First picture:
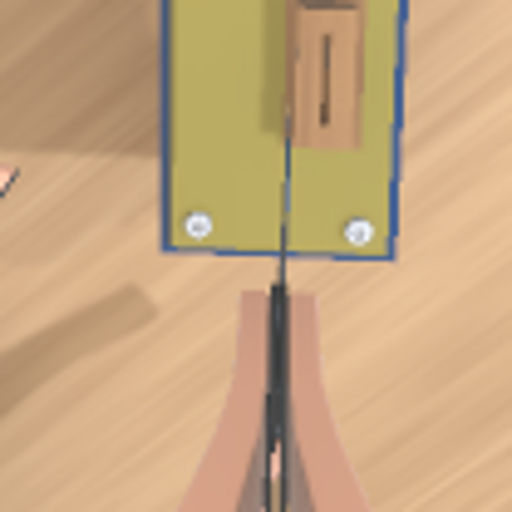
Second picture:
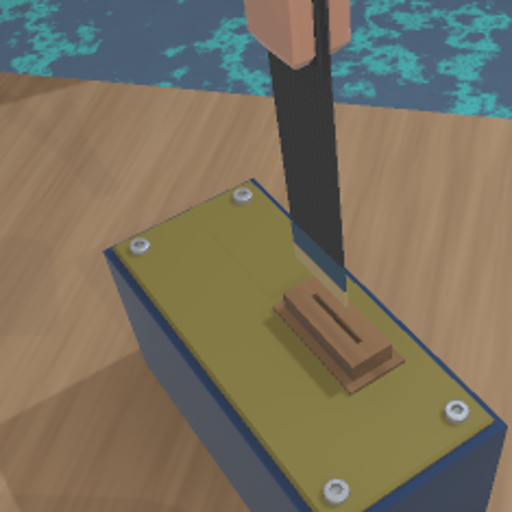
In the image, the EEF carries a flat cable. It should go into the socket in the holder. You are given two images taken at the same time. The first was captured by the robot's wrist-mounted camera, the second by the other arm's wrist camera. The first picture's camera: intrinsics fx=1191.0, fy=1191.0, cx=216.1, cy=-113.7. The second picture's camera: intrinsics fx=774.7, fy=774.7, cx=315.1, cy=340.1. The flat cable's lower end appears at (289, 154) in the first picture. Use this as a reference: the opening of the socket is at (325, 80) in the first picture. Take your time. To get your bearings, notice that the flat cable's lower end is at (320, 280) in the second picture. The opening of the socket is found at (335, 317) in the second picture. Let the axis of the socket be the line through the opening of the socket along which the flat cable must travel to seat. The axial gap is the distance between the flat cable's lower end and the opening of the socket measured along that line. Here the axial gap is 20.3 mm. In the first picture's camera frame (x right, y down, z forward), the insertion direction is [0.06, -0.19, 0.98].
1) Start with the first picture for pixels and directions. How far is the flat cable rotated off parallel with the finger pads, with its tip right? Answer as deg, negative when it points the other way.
1
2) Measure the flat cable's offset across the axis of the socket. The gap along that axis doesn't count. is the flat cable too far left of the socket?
yes
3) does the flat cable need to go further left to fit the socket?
no
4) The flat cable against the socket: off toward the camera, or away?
away
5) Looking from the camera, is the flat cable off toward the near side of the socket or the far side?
Far side
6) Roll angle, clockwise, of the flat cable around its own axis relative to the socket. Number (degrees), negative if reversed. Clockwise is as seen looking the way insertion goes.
0
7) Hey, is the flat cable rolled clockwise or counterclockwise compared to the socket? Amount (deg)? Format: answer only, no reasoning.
0°
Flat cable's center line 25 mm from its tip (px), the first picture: (285, 227)
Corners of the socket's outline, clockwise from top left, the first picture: (323, 34), (329, 34), (326, 125), (320, 125)
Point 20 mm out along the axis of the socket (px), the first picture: (328, 124)
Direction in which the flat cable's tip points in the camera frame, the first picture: [0.08, -0.19, 0.98]
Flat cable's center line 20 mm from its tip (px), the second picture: (312, 200)
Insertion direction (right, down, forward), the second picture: [0.06, 0.62, 0.78]
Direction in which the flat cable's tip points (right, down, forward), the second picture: [0.08, 0.61, 0.79]
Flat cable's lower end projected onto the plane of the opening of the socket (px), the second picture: (326, 346)
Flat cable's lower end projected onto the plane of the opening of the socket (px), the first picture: (289, 106)
